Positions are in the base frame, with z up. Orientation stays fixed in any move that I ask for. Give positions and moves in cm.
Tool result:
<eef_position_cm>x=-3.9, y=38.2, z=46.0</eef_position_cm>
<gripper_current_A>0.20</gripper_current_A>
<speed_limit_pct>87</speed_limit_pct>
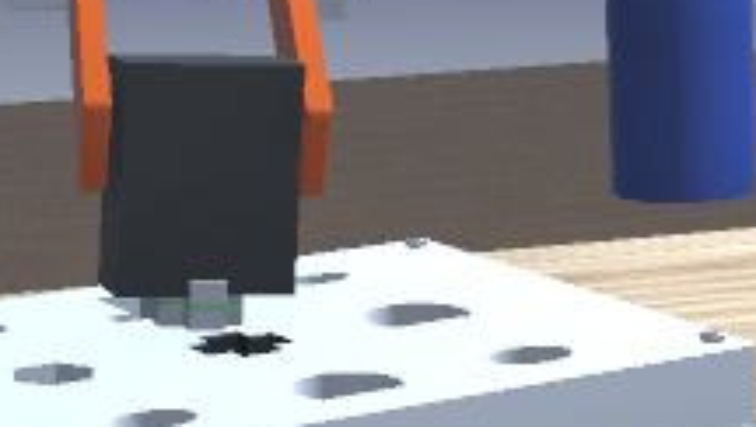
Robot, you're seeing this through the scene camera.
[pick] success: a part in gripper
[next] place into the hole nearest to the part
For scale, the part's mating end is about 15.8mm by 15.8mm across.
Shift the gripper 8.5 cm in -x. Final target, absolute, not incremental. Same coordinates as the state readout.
x=-12.4, y=38.2, z=46.0
